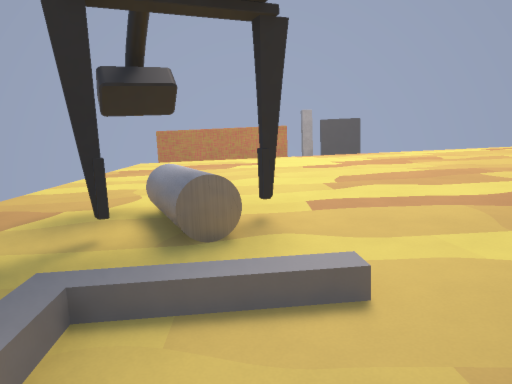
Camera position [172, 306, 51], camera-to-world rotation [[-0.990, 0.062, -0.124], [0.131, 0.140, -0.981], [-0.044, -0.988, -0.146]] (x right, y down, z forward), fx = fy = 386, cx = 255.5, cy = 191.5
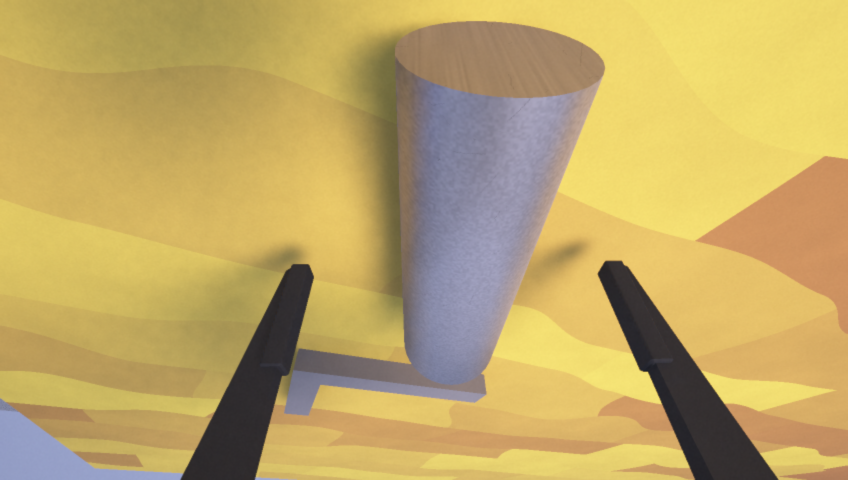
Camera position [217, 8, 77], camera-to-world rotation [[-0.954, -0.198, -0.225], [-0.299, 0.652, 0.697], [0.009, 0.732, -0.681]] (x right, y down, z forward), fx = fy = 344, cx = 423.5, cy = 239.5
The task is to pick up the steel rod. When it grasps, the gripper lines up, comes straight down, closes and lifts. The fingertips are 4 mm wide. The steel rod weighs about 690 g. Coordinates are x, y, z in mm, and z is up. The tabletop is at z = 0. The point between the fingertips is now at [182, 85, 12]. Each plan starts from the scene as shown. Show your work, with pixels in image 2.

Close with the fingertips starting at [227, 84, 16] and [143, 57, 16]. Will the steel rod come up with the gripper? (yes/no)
Open fingertips: [301, 250] and [630, 246]
Their height above the table: 16 mm
Way in: clear.
The fingers overlap it by 18 mm from their tips.
Width at the pads: 33 mm
Once gripped, the pads press on it head-on.
Weight: about 690 g
Center of mass: [463, 252], 1 mm horizontally from the middle of where it's gripped
The pads can hold that.
Answer: yes

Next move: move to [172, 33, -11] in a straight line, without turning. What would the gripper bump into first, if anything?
Path of the gripper's tip: [456, 268] to [559, 83]
Height above the table: 12 mm to -11 mm
After 30 mm, a finger hits the table at [685, 171].
Answer: The table

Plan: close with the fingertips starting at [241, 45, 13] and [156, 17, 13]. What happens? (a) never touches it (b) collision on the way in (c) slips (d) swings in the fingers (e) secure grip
Open fingertips: [238, 89] and [714, 84]
Their height above the table: 13 mm
Way in: clear.
The fingers overlap it by 21 mm from their tips.
Width at the pads: 33 mm
Once gripped, the pads press on it head-on.
Weight: about 690 g
Center of mass: [463, 252], 43 mm horizontally from the middle of where it's gripped
That's more twist than the pads can resist.
Answer: d

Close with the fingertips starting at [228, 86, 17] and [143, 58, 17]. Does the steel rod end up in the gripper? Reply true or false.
Open fingertips: [296, 256] and [626, 252]
Their height above the table: 17 mm
Way in: clear.
The fingers overlap it by 16 mm from their tips.
Width at the pads: 33 mm
Once gripped, the pads press on it about 5° from head-on.
Weight: about 690 g
Center of mass: [463, 252], 0 mm horizontally from the middle of where it's gripped
The pads can hold that.
Answer: true

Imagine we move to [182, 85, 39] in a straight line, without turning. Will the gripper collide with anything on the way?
Path of the gripper's tip: [456, 268] to [464, 352]
Height above the table: 12 mm to 39 mm
Nothing is in the way.
Answer: No

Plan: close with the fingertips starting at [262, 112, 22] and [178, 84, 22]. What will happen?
Open fingertips: [166, 302] and [472, 297]
Their height above the table: 22 mm
Way in: a finger hits the steel rod at [479, 326].
Answer: A finger hits the steel rod on the way in.

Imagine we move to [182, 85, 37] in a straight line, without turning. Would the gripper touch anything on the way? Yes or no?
Path of the gripper's tip: [456, 268] to [463, 347]
Height above the table: 12 mm to 37 mm
Nothing is in the way.
Answer: No

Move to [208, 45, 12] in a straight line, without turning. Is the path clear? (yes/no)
Path of the gripper's tip: [456, 268] to [411, 133]
Height above the table: 12 mm to 12 mm
Nothing is in the way.
Answer: yes
